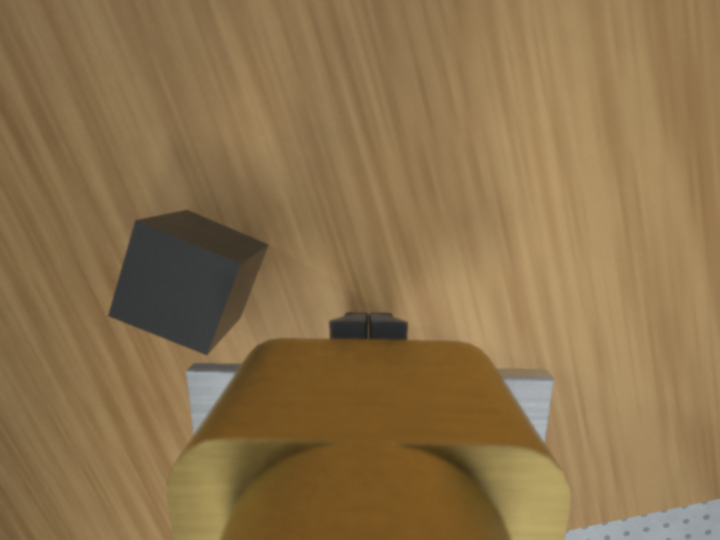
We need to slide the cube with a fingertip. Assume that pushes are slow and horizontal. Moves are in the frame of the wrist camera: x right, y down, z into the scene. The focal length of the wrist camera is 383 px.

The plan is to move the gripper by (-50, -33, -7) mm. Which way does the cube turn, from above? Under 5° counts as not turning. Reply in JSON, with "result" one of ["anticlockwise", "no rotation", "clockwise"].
{"result": "anticlockwise"}

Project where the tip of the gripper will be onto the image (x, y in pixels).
(240, 254)

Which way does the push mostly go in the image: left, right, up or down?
left
